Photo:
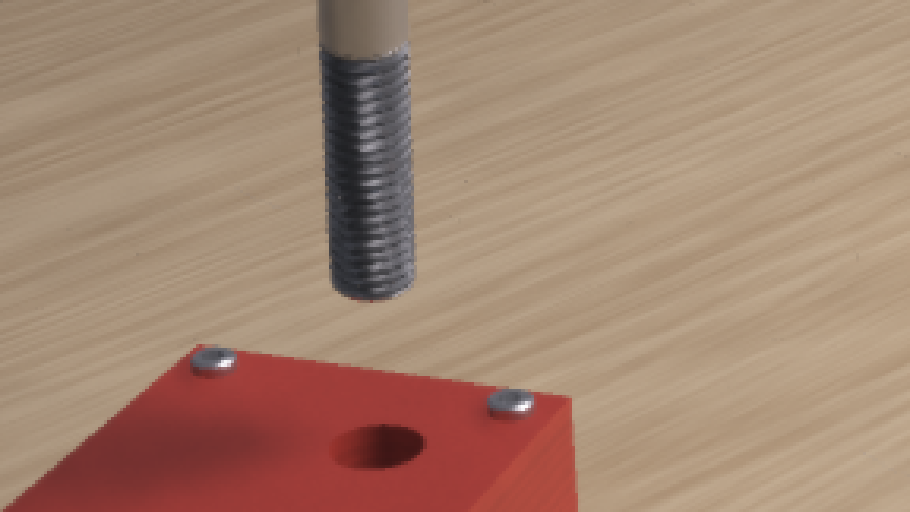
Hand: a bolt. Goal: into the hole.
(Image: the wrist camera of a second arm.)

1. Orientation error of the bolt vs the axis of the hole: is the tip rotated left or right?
left
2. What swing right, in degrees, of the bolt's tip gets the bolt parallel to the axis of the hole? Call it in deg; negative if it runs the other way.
+3
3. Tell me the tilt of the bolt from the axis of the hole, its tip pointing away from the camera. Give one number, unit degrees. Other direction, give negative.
+10
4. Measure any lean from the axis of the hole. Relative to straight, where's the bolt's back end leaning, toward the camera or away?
It's leaning toward the camera.
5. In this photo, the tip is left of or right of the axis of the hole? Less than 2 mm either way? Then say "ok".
ok
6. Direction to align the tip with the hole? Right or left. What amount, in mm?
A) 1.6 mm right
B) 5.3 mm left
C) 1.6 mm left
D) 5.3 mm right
C
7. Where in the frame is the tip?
(373, 280)
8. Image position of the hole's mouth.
(376, 446)
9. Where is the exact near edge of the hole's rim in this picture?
(378, 469)
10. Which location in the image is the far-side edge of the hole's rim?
(374, 424)
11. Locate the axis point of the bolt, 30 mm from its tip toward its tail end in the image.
(364, 49)
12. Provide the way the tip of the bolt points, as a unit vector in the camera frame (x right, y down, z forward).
[-0.04, 0.78, 0.62]
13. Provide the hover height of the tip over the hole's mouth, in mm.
21.2 mm
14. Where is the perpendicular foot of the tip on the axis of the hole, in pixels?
(359, 283)
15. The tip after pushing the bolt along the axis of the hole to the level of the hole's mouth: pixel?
(389, 443)
